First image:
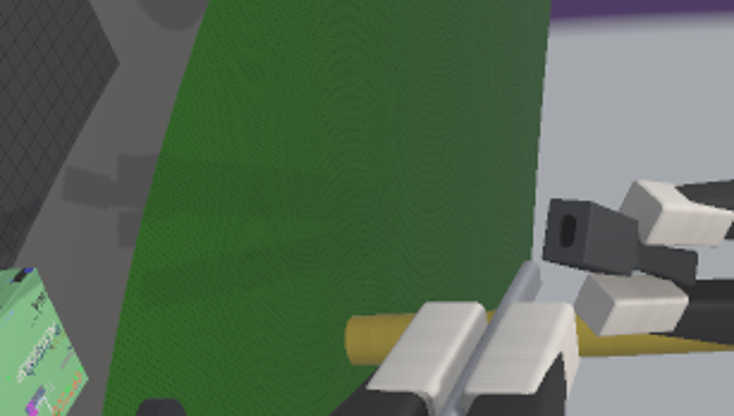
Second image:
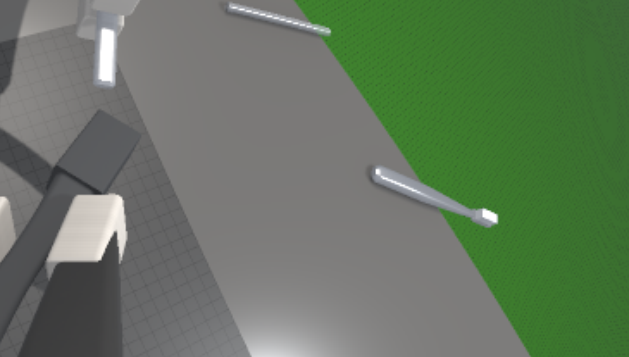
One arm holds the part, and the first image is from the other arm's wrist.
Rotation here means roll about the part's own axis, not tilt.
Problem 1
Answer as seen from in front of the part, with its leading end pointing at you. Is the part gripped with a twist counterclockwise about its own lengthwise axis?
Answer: Yes

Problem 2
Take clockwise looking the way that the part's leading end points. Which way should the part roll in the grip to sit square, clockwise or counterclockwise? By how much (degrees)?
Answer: Counterclockwise, 29 degrees

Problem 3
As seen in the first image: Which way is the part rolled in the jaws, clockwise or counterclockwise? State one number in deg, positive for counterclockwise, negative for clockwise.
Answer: 29

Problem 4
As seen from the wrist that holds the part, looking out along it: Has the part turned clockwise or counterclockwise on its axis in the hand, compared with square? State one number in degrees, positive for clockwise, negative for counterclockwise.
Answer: 29
